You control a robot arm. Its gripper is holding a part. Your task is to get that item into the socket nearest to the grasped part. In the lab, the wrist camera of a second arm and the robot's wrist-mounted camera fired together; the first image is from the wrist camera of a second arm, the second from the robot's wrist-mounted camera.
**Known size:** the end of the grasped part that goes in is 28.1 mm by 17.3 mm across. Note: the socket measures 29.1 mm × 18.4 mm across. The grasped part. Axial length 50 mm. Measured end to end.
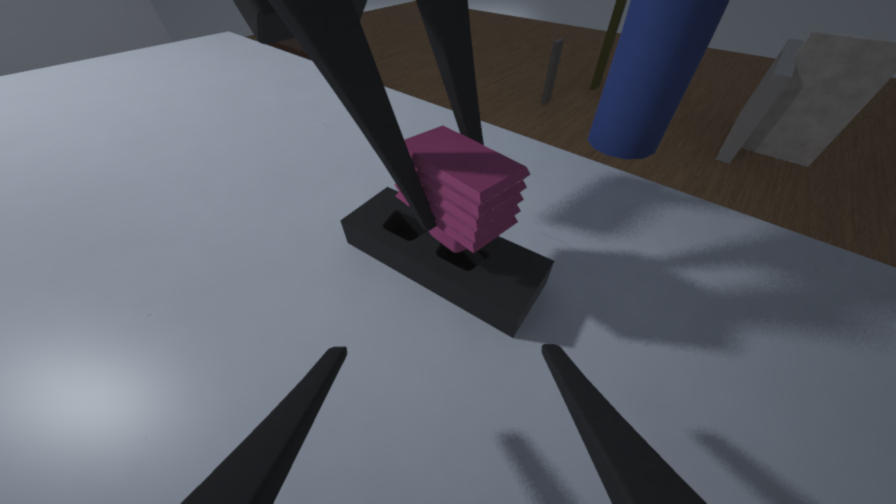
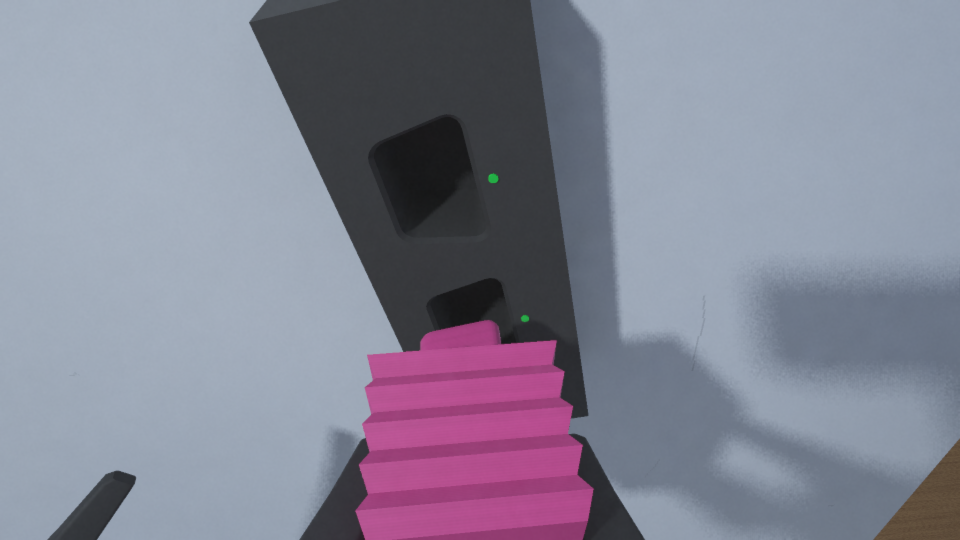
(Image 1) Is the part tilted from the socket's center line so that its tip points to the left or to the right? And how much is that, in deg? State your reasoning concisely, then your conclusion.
Tip at (452, 236)
50 mm back along its center line: (458, 154)
If it were straight, that would be at (453, 155)
The difference has a component of 5.3 px to the right
At about 2.24 px/mm, that's 5.3 / 2.24 = 2.4 mm
Its tail end leans asin(2.4 / 50) = 3° that way, so its tip points to the left
Answer: left, 3°

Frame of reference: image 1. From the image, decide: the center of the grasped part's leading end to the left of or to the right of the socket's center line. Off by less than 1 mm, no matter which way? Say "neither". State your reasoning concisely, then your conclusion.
Tip at (452, 236), socket at (460, 252)
Gap along the axis ≈ 13.5 mm
Pushed straight in, it lands at (452, 253)
Its miss has a component of 8.1 px to the left
Scale that way ≈ 1.7 px/mm
Offset = 8.1 / 1.7 = 4.8 mm
Answer: left

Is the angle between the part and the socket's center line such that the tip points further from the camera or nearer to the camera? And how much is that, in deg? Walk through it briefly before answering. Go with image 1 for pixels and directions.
Tip at (452, 236)
50 mm back along its center line: (458, 154)
If it were straight, that would be at (453, 155)
The difference has a component of 1.7 px further from the camera
At about 1.17 px/mm, that's 1.7 / 1.17 = 1.5 mm
Its tail end leans asin(1.5 / 50) = 2° that way, so its tip points nearer to the camera
Answer: nearer, 2°

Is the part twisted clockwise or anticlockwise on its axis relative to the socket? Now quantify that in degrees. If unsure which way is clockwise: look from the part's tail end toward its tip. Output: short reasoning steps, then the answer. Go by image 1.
Across its tip, its midline runs from (436, 225) to (469, 248)
Matched to the socket, that would run from (433, 227) to (472, 246)
So it's rolled about 11° clockwise
Answer: clockwise, 11°

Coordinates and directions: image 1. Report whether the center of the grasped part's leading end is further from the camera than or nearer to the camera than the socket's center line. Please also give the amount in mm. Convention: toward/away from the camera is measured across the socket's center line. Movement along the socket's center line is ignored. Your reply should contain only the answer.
nearer, 0.4 mm

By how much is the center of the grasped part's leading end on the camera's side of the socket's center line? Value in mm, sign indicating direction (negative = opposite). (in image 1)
0.4
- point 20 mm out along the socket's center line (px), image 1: (461, 227)
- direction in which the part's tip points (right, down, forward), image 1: [-0.04, 0.70, 0.71]
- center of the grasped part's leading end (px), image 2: (460, 360)
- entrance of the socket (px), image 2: (474, 326)
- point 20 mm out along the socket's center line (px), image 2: (477, 391)
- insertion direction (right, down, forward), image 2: [-0.04, -0.67, 0.75]
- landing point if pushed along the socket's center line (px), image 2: (460, 318)

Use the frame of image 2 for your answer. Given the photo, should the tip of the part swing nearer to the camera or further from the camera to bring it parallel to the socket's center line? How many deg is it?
further, 1°

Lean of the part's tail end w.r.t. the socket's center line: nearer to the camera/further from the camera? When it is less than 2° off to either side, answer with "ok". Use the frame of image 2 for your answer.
ok

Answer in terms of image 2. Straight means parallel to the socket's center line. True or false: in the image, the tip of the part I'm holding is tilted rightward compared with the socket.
False

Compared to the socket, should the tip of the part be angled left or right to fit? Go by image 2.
Right.
